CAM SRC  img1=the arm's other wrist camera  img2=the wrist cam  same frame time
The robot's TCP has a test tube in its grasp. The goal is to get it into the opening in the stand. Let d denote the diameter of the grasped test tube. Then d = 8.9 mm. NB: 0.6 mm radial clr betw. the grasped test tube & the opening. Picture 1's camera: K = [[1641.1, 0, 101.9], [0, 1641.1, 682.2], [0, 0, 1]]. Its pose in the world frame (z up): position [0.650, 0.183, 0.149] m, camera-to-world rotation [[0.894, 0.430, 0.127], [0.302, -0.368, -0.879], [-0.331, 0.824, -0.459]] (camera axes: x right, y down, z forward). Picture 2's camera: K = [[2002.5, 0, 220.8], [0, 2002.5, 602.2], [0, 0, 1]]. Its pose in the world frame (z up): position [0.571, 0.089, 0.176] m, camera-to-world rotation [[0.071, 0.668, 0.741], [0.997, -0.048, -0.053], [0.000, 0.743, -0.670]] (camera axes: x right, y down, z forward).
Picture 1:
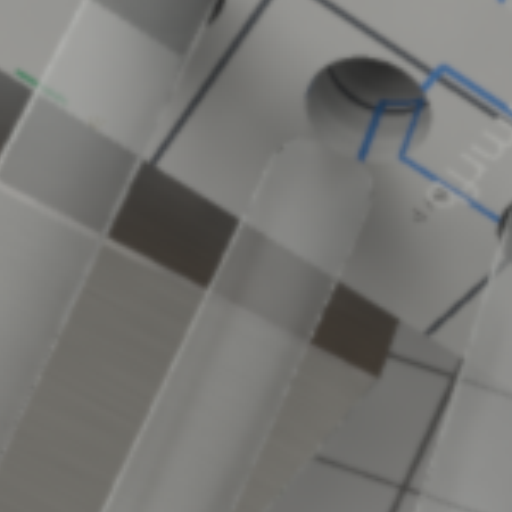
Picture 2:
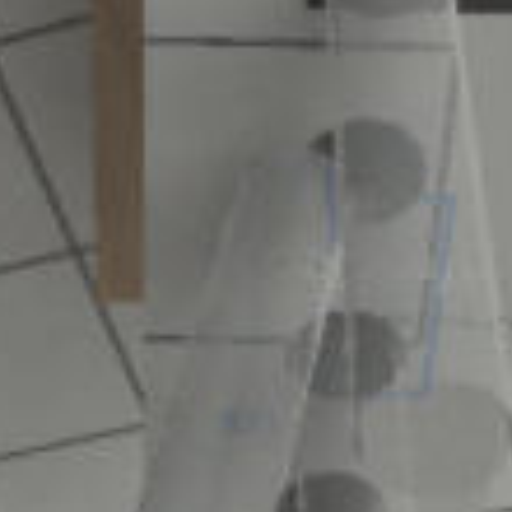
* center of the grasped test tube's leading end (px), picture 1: [325, 172]
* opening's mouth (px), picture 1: [367, 111]
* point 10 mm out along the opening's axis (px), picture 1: [333, 199]
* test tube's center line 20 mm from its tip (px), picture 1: [230, 377]
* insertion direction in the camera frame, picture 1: [0.33, -0.82, 0.46]
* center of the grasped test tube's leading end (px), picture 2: [298, 191]
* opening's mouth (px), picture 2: [363, 173]
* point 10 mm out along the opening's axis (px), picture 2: [369, 253]
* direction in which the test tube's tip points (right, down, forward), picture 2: [0.19, -0.72, 0.66]
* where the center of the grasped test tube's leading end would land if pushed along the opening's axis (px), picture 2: [297, 171]
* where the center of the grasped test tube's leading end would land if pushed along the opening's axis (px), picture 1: [333, 151]
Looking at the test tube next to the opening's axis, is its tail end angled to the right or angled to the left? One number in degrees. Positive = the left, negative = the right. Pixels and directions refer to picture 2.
11
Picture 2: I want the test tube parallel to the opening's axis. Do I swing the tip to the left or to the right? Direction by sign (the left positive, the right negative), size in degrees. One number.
11
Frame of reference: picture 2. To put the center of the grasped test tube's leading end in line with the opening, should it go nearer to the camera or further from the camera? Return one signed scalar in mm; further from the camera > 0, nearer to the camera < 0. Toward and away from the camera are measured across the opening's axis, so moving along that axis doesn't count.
1
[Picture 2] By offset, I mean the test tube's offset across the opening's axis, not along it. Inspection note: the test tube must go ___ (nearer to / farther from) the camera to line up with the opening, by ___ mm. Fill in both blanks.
Farther from, 1 mm
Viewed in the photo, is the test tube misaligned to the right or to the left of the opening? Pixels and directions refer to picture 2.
Left
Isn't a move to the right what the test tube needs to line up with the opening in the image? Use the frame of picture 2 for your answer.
Yes
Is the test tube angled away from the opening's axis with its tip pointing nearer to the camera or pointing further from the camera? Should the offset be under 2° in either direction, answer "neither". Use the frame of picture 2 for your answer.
neither
